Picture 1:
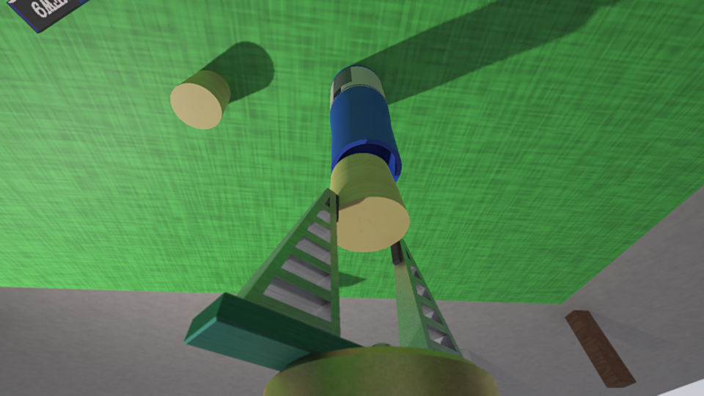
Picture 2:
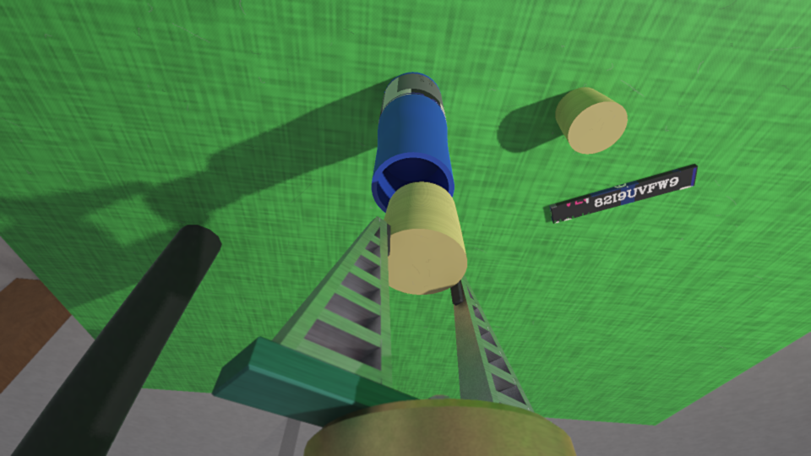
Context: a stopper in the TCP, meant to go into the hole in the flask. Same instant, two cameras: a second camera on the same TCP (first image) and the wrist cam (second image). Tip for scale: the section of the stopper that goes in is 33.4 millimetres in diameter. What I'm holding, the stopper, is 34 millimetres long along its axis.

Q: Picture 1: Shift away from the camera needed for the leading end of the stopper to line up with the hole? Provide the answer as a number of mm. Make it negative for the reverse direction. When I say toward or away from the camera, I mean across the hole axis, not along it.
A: 4.2

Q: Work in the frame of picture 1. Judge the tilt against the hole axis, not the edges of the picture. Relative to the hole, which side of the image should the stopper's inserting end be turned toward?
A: Right
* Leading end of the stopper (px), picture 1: [360, 178]
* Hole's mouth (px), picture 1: [366, 170]
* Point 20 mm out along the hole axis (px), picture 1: [369, 194]
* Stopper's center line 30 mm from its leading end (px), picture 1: [367, 220]
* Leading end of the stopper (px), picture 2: [421, 210]
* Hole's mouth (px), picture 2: [412, 189]
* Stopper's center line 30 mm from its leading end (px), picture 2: [420, 257]
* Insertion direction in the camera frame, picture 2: [0.03, -0.66, 0.75]
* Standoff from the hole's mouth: 11.5 mm
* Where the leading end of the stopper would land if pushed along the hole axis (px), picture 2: [420, 196]
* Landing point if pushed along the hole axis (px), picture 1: [359, 165]
